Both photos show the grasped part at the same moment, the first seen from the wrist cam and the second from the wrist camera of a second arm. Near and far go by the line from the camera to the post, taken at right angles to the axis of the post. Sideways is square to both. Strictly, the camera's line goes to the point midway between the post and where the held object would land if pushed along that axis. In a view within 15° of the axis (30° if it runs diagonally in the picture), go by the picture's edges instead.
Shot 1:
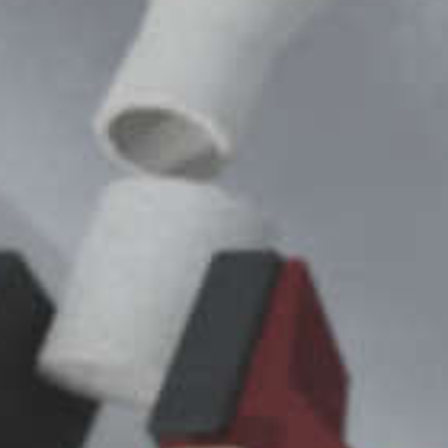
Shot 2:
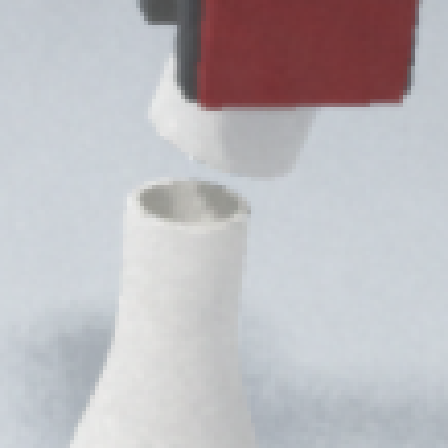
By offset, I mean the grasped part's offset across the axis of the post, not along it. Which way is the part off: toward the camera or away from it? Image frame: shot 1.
Away from the camera, 1.4 mm.

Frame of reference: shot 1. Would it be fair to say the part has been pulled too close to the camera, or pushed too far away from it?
pushed

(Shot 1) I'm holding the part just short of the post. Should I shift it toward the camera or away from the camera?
I should shift it toward the camera.

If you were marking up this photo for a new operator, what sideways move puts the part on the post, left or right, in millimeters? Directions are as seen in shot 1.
Left, 5.4 mm

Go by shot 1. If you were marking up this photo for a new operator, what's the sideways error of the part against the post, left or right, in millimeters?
Right, 5.4 mm

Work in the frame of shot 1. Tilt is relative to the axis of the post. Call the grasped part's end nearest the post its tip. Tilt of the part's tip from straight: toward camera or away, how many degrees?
Toward, 15°

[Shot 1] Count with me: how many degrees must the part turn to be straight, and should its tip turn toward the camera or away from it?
15 degrees, away from the camera.
